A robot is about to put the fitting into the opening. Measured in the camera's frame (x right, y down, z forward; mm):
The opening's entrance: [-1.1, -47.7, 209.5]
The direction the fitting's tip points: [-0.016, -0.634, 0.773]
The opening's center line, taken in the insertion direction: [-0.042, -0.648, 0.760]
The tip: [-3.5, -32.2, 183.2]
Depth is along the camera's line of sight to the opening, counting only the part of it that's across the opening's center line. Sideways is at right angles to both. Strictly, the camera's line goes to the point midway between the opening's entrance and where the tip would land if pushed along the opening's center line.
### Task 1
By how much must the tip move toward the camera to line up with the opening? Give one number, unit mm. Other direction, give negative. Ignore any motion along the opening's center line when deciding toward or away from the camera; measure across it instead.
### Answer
-5.5
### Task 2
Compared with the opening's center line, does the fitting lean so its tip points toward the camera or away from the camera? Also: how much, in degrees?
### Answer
Away, 1.2°
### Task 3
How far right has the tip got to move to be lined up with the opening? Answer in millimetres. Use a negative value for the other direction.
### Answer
+3.5
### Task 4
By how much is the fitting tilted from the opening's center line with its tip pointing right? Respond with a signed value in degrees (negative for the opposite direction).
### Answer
+1.5
